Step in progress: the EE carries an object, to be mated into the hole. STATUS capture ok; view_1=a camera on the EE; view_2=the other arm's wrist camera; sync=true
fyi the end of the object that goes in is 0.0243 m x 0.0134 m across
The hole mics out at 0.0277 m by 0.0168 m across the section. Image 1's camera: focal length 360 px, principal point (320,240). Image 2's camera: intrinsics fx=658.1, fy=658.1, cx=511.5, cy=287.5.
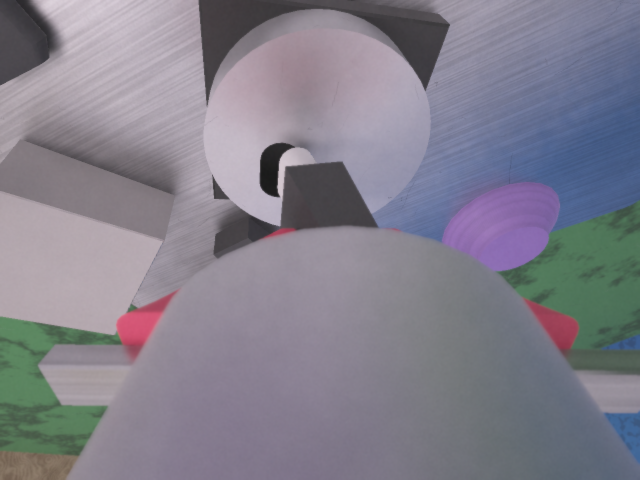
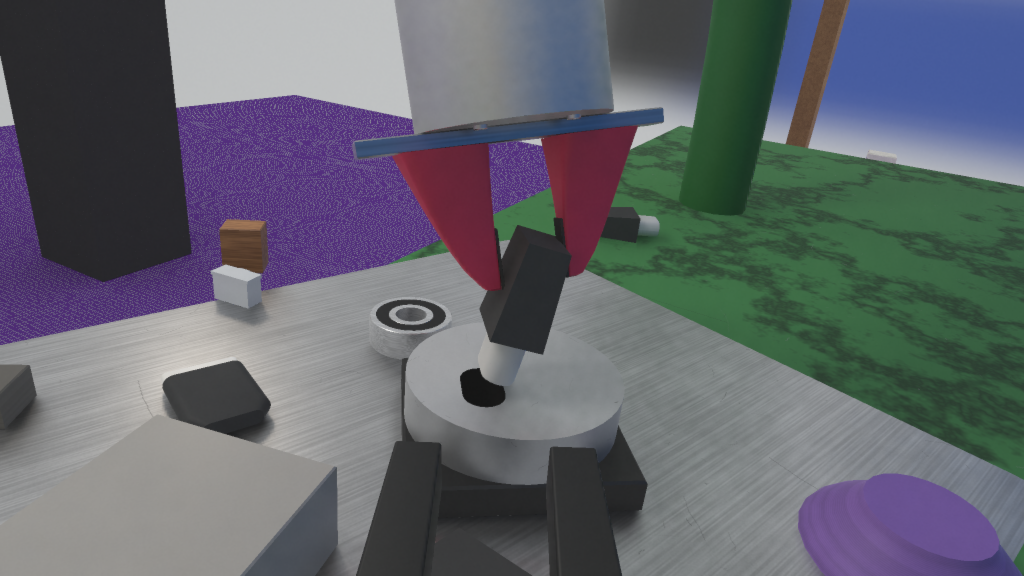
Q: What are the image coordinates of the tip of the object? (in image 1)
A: (293,173)
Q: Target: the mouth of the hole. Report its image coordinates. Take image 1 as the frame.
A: (280,171)
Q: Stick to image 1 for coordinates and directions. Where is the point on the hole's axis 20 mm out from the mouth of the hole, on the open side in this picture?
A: (282,203)
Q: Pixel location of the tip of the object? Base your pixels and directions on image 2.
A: (494,370)
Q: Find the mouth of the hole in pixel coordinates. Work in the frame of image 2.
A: (482,386)
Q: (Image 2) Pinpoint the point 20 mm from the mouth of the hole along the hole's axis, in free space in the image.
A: (486,342)
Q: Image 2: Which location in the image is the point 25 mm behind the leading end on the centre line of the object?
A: (515,314)
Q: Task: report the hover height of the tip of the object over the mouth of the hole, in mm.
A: 5.2
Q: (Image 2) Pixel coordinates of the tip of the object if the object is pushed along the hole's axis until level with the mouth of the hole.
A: (493,382)
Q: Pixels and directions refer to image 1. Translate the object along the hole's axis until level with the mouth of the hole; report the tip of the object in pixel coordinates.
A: (292,165)
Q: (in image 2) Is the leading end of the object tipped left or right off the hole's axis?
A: left
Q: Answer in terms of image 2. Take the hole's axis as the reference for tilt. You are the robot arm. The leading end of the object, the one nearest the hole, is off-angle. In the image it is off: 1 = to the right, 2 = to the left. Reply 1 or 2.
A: 2
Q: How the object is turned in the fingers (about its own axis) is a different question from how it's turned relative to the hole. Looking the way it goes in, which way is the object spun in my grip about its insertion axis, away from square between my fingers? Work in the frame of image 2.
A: Clockwise
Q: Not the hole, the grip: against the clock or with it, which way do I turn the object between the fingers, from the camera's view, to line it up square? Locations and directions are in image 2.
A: against
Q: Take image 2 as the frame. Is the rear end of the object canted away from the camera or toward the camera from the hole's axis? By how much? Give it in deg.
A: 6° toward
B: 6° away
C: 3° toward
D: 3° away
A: B
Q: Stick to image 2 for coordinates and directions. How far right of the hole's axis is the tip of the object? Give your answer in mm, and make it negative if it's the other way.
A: +4.2
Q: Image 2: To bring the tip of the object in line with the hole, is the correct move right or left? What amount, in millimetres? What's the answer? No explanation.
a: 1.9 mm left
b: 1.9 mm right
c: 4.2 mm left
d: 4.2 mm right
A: c
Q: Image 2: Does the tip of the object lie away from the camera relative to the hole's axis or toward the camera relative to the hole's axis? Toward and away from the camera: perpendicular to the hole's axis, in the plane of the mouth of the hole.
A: away
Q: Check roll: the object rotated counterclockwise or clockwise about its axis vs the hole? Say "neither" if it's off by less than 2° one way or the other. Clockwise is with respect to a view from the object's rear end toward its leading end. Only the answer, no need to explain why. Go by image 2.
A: neither
